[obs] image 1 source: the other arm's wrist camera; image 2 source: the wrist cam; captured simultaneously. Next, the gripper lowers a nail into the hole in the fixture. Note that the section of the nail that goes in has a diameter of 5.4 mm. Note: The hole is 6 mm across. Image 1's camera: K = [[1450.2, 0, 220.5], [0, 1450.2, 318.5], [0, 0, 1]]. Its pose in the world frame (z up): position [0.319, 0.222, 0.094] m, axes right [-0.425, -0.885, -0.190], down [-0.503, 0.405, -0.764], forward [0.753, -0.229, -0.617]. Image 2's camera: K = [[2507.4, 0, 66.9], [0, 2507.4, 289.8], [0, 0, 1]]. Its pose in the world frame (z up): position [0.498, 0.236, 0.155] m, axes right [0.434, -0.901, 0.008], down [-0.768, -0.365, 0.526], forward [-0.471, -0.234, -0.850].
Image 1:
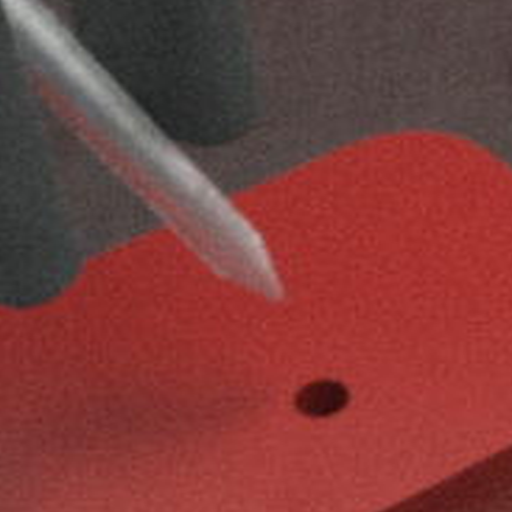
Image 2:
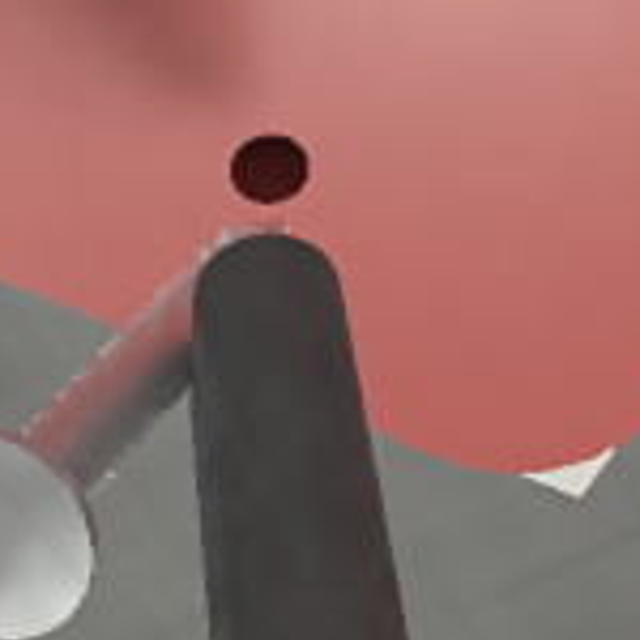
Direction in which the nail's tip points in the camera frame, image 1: [0.53, 0.51, 0.68]
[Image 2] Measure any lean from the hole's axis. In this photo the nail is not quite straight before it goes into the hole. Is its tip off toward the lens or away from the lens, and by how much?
Away from the lens, 14°
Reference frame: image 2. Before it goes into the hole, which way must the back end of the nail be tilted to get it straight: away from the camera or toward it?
The back end must be tilted 14° away from the camera.
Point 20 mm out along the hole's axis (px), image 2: (292, 314)
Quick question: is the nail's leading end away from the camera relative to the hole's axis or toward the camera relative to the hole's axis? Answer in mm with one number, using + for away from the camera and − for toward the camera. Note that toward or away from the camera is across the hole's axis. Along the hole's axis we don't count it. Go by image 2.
-2.7
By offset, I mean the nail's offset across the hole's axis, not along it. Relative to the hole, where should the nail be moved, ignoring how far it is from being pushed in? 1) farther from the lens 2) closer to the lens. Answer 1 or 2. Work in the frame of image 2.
1
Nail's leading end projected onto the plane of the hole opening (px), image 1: (299, 390)
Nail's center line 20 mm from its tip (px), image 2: (185, 327)
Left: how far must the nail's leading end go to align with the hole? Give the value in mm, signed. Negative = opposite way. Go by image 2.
0.4
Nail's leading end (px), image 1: (279, 297)
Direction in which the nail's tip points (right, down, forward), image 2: [0.38, -0.35, 0.86]
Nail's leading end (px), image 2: (284, 222)
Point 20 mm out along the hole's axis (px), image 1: (290, 245)
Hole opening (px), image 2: (269, 169)
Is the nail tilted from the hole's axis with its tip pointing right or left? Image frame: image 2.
Right
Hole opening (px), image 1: (321, 398)
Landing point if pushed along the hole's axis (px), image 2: (270, 136)
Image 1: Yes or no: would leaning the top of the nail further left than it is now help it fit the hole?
no
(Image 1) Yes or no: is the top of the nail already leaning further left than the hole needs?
yes
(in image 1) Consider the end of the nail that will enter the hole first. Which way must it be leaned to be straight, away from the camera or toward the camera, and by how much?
Toward the camera, 11°
